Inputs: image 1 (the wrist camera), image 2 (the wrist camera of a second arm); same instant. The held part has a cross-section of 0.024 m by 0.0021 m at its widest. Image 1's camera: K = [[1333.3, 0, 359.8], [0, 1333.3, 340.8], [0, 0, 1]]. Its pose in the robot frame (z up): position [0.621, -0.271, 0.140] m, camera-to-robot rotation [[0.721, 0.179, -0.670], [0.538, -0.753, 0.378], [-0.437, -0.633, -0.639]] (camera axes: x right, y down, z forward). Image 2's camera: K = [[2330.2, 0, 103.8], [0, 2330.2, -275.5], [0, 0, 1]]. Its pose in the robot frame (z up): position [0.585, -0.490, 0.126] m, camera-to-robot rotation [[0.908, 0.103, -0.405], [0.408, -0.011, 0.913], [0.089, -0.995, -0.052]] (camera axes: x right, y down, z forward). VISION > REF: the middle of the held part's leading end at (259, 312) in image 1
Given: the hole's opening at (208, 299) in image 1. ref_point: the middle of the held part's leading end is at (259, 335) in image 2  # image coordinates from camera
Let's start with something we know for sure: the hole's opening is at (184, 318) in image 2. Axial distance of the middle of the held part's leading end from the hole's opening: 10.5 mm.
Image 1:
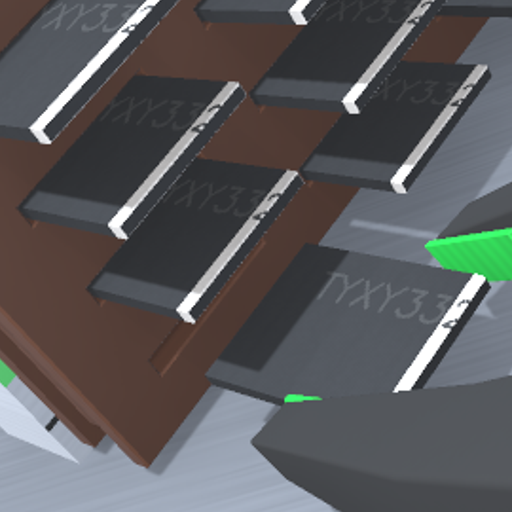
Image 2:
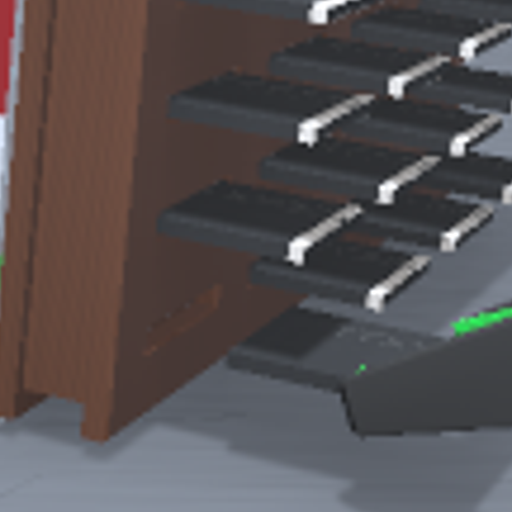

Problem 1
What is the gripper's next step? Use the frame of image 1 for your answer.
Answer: It's lined up and straight, so slide it straight in.

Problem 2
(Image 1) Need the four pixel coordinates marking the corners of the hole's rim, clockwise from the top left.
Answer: (253, 228), (263, 242), (161, 373), (150, 360)

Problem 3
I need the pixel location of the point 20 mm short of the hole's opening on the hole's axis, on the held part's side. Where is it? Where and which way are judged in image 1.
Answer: (307, 324)

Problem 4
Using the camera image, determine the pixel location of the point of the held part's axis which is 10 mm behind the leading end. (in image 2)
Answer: (332, 351)

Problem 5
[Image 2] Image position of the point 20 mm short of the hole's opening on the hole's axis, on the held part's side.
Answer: (328, 350)

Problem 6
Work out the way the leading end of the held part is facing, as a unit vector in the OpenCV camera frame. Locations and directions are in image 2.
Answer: [-0.91, -0.10, 0.40]

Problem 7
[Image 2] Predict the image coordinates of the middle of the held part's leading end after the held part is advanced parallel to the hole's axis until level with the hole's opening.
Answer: (184, 318)

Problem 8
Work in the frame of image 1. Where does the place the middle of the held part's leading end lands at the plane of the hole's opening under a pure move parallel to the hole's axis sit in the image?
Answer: (209, 299)
